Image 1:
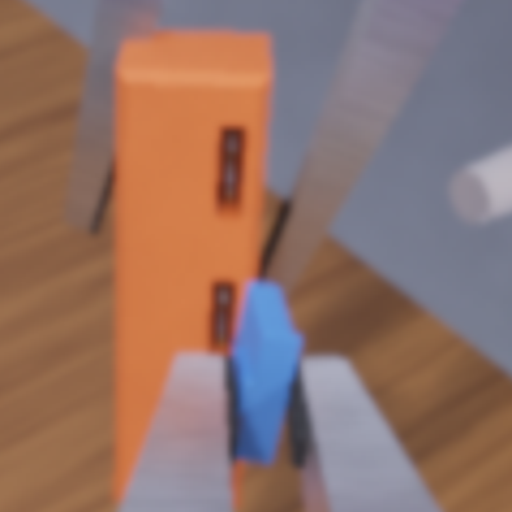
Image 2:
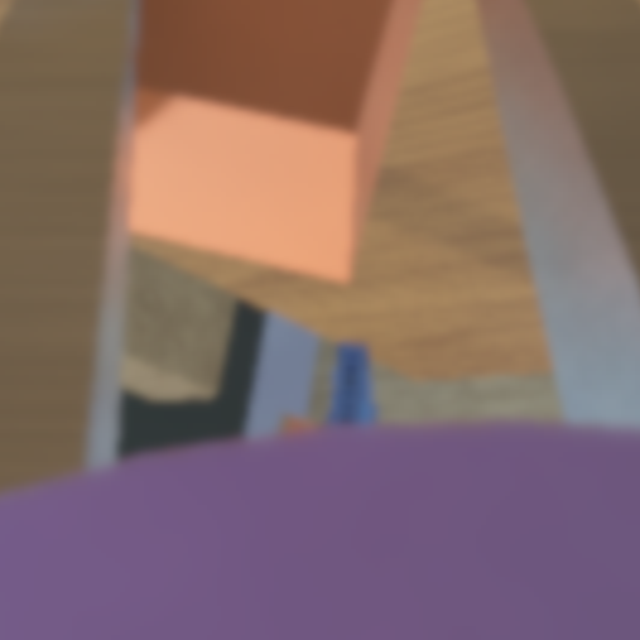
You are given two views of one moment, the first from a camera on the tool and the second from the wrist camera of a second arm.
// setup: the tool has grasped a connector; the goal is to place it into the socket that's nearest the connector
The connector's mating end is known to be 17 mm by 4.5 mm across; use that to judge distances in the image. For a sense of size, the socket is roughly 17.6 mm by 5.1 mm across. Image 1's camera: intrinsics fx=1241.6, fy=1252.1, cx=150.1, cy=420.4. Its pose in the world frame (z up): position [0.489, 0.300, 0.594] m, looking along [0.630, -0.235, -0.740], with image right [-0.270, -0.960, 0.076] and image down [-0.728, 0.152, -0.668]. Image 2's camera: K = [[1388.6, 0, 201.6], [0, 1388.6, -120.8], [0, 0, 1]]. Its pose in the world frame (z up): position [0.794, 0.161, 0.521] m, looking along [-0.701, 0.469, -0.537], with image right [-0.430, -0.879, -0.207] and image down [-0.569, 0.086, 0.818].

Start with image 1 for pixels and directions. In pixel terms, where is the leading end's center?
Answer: (251, 337)
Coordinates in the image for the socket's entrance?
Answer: (230, 173)
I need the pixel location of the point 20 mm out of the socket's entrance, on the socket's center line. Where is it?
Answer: (230, 218)
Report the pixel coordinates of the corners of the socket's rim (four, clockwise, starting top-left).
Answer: (219, 125), (247, 126), (242, 218), (214, 217)
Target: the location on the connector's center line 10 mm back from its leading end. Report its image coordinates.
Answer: (259, 370)
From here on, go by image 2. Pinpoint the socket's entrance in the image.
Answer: (329, 149)
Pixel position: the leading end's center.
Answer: (348, 393)
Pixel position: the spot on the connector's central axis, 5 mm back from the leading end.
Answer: (350, 413)
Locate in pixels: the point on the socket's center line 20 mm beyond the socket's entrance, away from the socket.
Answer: (327, 249)
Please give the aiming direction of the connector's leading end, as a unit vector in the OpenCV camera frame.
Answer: [-0.12, -0.79, -0.60]
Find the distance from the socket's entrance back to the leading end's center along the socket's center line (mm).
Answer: 56.9
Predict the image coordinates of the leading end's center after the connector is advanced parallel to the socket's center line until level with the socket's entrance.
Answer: (362, 141)
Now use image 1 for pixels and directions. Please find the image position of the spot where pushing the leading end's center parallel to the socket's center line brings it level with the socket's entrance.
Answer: (248, 184)
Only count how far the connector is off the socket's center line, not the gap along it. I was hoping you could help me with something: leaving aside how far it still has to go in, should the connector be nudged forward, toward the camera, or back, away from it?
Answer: forward
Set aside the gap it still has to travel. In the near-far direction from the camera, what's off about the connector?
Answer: It's too far from the camera.
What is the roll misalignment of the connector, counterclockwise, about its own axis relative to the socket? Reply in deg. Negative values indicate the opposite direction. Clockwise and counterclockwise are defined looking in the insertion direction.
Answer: -8
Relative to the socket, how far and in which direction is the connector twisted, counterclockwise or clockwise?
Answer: It's twisted 8° clockwise.
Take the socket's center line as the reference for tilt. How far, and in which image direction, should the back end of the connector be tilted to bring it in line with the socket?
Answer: 6° to the left
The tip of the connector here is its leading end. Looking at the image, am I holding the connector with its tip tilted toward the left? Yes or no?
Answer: Yes
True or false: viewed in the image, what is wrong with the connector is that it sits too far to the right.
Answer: True
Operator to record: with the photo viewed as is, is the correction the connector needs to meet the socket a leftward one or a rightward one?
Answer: Leftward
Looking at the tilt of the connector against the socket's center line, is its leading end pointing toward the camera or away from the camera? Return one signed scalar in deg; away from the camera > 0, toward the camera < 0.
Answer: 2
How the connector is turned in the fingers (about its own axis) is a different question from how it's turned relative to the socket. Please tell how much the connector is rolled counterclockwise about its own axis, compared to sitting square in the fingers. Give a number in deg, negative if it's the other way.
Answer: -8
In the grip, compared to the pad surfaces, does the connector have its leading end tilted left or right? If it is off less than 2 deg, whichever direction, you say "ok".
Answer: Left
